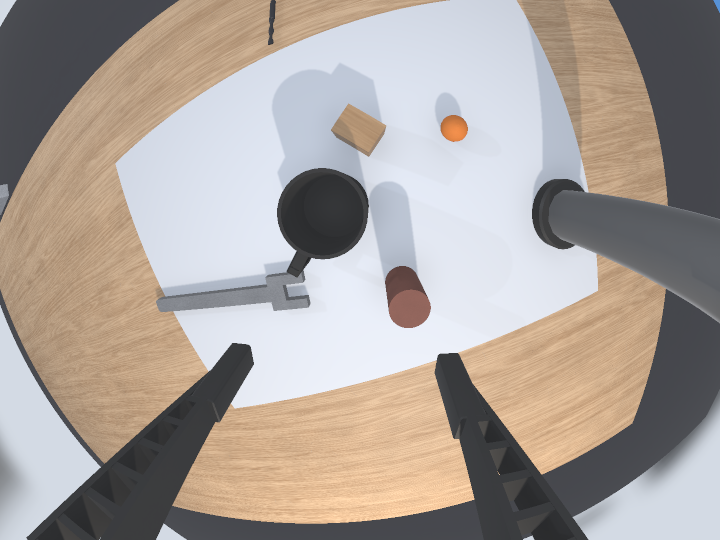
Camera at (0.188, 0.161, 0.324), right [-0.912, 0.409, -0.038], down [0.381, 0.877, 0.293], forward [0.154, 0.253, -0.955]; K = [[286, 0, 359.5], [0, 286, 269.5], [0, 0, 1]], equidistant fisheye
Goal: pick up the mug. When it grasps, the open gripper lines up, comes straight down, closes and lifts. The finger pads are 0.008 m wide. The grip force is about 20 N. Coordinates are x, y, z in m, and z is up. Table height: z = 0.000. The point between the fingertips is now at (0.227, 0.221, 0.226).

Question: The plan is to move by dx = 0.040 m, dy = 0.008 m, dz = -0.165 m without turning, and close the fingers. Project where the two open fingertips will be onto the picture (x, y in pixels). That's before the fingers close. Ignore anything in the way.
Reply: (286, 281) and (365, 283)

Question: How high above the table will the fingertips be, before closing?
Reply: 0.061 m

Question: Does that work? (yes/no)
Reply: no

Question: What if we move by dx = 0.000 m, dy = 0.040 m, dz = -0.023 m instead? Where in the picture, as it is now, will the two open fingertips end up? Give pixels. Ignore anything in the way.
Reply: (306, 388) and (447, 391)

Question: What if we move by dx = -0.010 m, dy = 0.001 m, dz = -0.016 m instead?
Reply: (280, 332) and (448, 338)

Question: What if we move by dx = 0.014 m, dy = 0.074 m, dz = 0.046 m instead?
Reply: (293, 528) and (459, 529)

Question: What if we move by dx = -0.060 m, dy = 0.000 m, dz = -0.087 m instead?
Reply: (376, 254) and (488, 258)

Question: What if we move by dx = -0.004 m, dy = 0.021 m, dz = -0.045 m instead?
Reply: (303, 339) and (436, 343)

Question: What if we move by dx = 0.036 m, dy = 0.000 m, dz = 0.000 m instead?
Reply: (200, 372) and (358, 391)

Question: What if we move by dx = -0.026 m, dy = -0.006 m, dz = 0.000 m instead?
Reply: (295, 324) and (489, 328)

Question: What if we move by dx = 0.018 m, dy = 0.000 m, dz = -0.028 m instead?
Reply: (246, 336) and (392, 344)
